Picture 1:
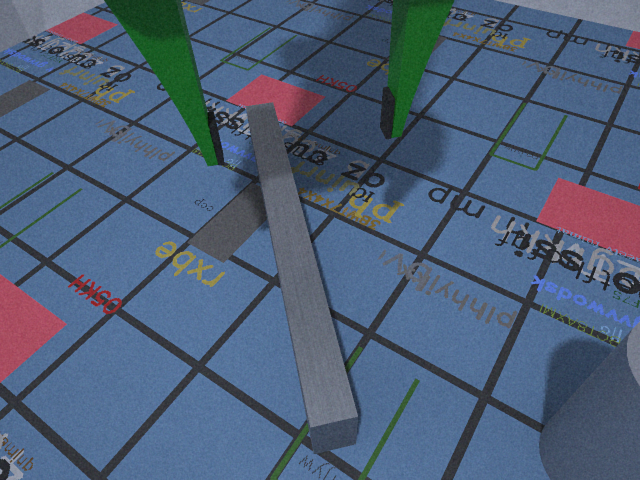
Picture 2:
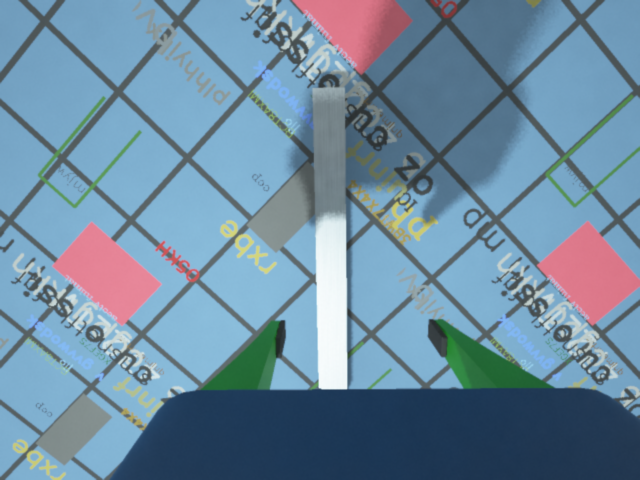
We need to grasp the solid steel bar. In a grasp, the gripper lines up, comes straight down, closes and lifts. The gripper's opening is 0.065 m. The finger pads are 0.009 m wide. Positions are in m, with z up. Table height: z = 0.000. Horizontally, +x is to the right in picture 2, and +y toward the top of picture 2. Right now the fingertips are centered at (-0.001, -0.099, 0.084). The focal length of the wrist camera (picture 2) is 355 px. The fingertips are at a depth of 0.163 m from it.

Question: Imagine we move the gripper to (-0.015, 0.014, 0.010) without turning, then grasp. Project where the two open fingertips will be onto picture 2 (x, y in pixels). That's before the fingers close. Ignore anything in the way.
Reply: (271, 102) and (378, 101)

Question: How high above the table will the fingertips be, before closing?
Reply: 0.010 m

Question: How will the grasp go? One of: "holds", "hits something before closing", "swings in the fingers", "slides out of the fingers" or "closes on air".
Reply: swings in the fingers

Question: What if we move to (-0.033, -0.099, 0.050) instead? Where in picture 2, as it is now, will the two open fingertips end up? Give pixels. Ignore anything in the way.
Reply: (235, 302) and (352, 301)

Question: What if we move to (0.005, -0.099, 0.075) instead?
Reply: (300, 320) and (434, 319)

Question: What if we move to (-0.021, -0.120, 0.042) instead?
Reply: (260, 333) and (371, 332)

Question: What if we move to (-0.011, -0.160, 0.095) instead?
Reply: (265, 463) and (406, 462)

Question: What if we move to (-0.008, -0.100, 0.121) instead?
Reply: (258, 375) and (440, 374)

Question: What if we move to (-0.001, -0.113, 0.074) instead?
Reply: (288, 346) and (420, 345)

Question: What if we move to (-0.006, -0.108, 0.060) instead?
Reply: (282, 325) and (404, 324)

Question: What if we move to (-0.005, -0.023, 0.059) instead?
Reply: (279, 162) and (412, 161)
